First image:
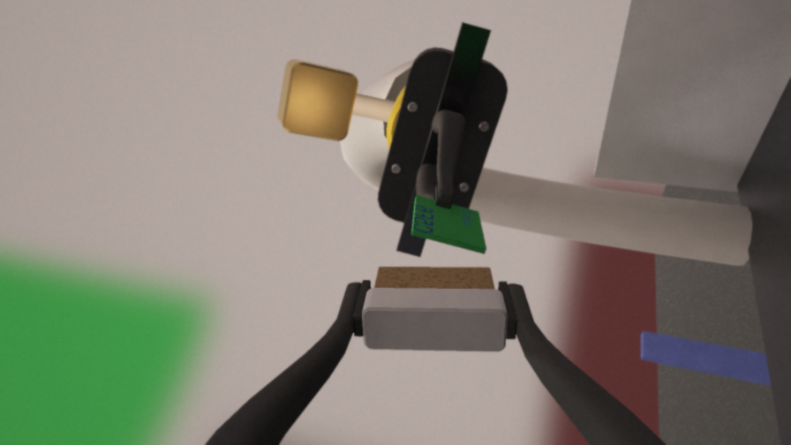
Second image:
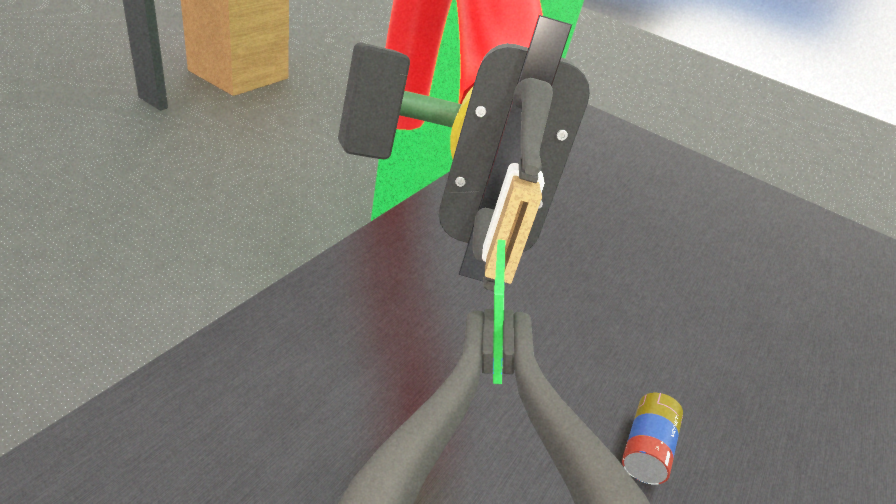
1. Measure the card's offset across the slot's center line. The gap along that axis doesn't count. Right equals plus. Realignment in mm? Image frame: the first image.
-4.8 mm
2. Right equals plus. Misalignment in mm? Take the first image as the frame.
4.8 mm
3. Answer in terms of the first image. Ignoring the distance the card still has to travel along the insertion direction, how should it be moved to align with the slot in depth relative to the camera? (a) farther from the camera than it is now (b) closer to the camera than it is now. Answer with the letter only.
a
